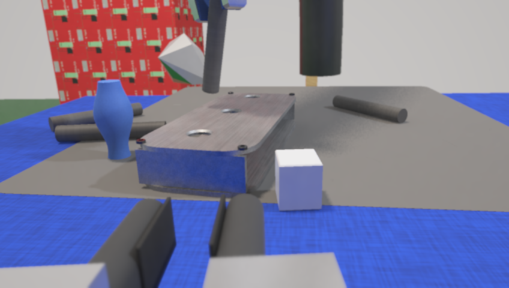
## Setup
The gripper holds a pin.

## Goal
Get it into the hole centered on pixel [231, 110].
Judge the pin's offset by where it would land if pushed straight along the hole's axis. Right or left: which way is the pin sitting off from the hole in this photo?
left
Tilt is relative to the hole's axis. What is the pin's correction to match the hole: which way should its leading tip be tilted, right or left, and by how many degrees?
Right, 9 degrees
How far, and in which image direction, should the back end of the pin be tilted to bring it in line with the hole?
9° to the left
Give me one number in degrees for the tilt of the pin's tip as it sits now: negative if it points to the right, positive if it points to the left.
+9°
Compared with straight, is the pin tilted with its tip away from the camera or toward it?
It's tilted with its tip away from the camera.
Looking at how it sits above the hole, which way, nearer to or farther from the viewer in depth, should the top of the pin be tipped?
Away from the viewer
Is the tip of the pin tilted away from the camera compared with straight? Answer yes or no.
yes
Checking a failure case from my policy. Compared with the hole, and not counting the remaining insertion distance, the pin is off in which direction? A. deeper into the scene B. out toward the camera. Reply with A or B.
A
